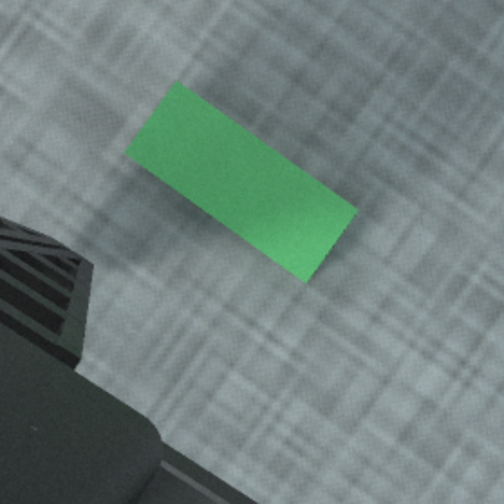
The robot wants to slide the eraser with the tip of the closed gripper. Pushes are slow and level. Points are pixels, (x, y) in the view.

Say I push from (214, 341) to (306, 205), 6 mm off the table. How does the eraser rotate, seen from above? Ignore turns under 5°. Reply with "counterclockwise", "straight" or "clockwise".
counterclockwise
